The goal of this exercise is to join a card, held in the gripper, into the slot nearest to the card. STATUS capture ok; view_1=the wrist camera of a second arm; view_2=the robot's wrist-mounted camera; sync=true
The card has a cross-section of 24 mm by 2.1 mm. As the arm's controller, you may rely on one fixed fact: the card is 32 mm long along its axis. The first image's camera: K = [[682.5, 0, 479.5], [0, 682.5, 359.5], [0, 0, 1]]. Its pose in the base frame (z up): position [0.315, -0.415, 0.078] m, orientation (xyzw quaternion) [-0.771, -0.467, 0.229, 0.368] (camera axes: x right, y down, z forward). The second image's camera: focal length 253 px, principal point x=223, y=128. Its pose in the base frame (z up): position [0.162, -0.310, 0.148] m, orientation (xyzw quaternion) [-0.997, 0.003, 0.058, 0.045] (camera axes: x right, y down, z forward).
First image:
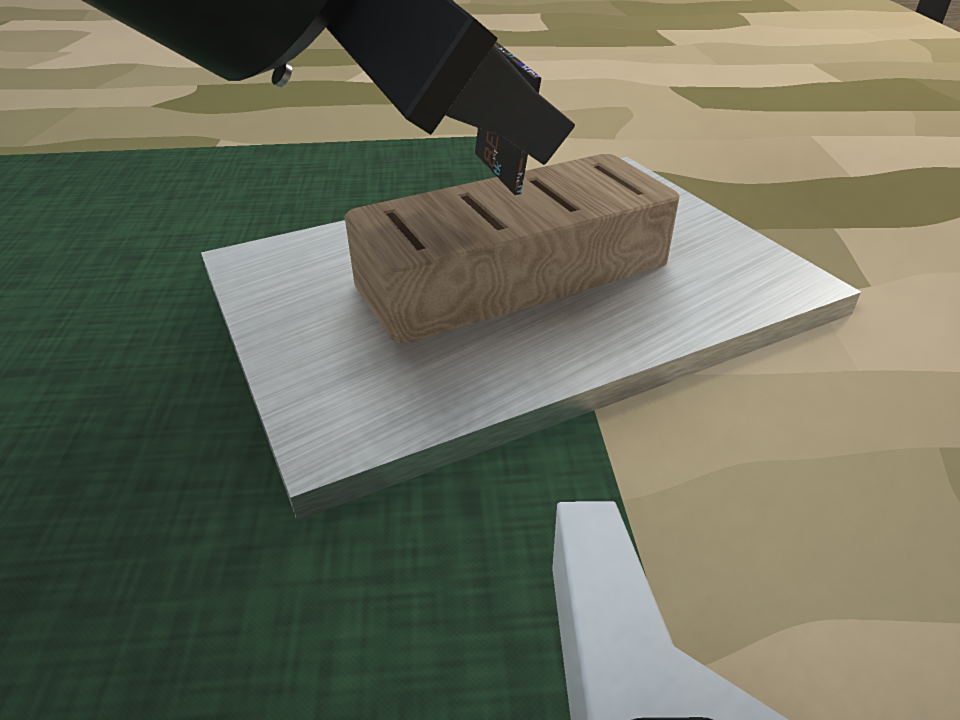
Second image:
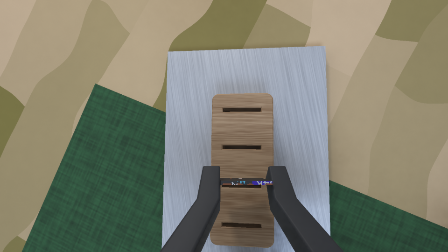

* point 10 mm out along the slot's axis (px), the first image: x=481, y=177
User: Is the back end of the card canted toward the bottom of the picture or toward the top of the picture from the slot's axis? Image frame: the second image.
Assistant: up
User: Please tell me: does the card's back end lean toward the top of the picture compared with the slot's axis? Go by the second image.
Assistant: yes
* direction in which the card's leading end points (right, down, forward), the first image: [-0.11, 0.72, 0.69]
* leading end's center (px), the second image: x=240, y=179
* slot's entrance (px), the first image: x=482, y=210
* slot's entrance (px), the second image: x=241, y=185
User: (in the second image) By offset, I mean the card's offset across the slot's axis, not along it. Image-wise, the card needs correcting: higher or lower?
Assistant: Lower
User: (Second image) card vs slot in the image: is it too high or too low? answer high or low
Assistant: high
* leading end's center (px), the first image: x=497, y=173
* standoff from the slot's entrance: 10.2 mm
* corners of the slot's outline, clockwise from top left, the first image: x=460, y=195, x=467, y=193, x=505, y=227, x=497, y=229
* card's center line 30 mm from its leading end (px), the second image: x=246, y=182
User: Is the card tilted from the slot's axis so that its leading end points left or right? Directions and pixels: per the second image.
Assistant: left
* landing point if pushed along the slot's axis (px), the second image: x=241, y=177
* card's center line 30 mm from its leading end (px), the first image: x=512, y=66
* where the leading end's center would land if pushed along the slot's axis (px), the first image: x=496, y=206
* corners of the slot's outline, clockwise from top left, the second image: x=222, y=183, x=261, y=184, x=261, y=188, x=222, y=187
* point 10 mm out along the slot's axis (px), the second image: x=240, y=188
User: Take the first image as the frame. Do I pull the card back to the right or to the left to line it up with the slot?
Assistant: left
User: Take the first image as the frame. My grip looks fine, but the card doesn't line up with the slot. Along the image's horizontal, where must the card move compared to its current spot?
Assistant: To the left of it.
